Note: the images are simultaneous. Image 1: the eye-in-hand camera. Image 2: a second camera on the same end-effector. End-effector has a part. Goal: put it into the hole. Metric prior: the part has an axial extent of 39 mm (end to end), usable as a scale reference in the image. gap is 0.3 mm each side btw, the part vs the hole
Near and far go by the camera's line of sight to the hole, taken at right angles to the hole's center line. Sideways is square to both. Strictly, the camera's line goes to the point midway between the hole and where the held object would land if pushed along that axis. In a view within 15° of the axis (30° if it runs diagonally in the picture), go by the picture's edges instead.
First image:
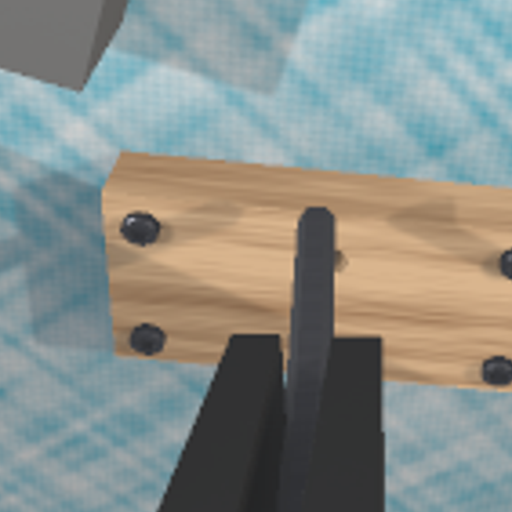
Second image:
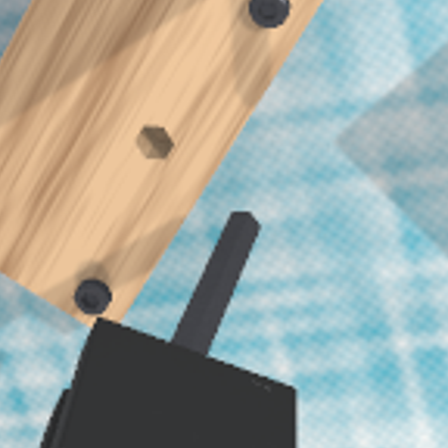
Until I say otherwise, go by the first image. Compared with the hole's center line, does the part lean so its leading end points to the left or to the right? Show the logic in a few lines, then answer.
Leading end at (316, 217)
30 mm back along its center line: (306, 437)
If it were straight, that would be at (272, 434)
The difference has a component of 34.1 px to the right
At about 9.71 px/mm, that's 34.1 / 9.71 = 3.5 mm
Its back end leans asin(3.5 / 30) = 7° that way, so its leading end points to the left
So: Left
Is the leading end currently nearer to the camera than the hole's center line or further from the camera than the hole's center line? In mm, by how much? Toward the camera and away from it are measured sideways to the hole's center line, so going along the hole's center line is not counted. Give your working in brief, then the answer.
The first image: leading end at (316, 217), hole at (329, 262)
The second image: leading end at (243, 224), hole at (153, 143)
Let g be the gap along the axis, d the offset away from the first image's camera, and s the offset to the right in the first image
s ≈ -2.9 mm
In the first image it looks -5.2 mm out along the axis: 0.74 g + 0.67 d + 0.01 s = -5.2
In the second image it looks 15.9 mm across the axis (right is positive): -1.0 d - 0.06 s = 15.9
Solving: g = 7.3 mm, d = -15.7 mm
So: Nearer, 15.7 mm
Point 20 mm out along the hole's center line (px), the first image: (307, 387)
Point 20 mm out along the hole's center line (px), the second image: (102, 222)
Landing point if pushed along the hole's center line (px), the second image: (255, 195)
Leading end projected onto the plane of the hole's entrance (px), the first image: (324, 178)
